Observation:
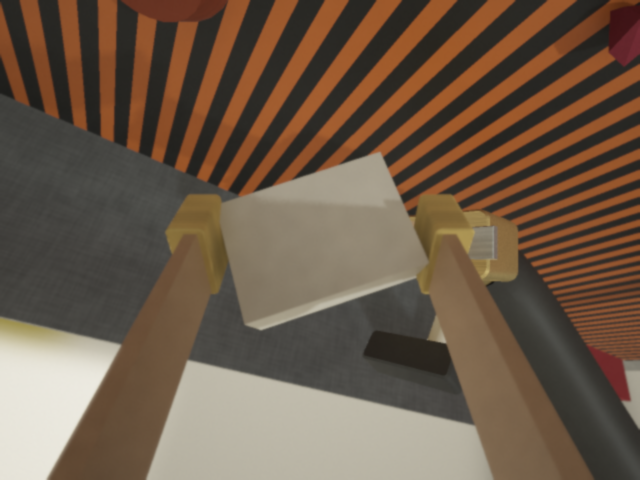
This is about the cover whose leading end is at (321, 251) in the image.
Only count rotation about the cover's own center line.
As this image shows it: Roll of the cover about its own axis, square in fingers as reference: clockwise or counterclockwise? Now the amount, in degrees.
18° counterclockwise
